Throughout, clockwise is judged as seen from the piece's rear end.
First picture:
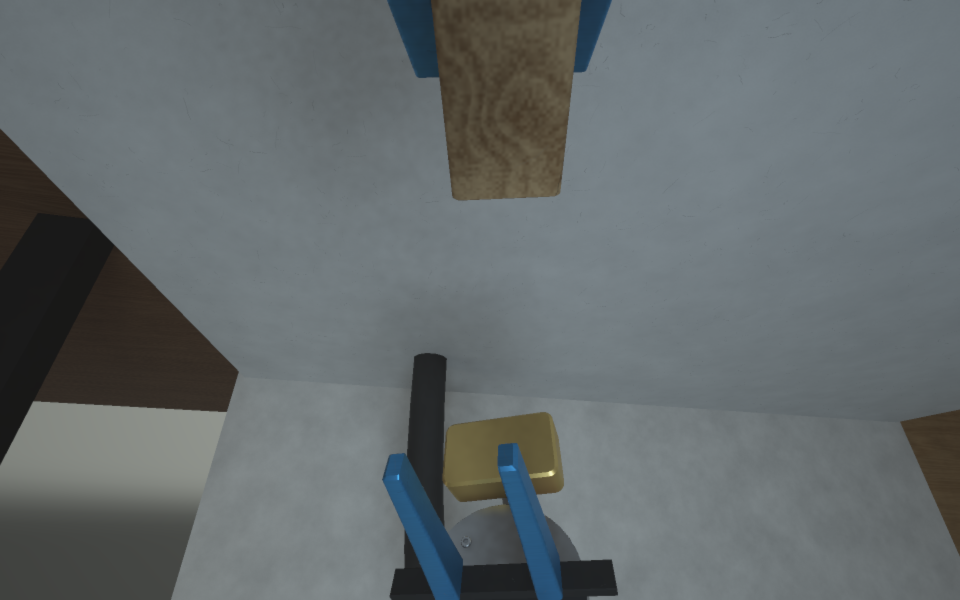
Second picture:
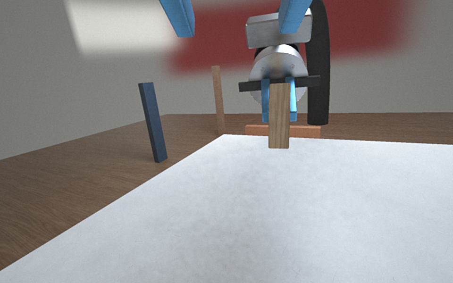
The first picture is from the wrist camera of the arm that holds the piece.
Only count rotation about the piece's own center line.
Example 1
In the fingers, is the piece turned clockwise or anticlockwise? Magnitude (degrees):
2 degrees anticlockwise

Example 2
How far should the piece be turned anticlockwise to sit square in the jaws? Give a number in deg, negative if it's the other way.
-2
